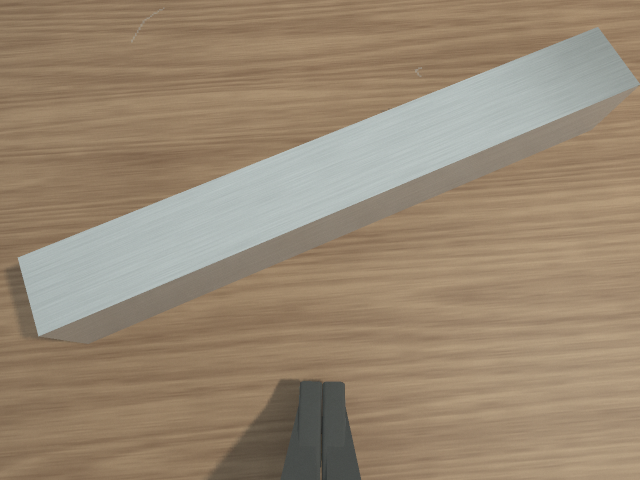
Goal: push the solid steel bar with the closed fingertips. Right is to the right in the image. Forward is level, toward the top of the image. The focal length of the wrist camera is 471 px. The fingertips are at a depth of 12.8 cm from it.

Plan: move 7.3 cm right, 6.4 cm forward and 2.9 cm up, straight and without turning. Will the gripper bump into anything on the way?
No.

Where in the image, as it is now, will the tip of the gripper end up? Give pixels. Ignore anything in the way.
[612, 125]
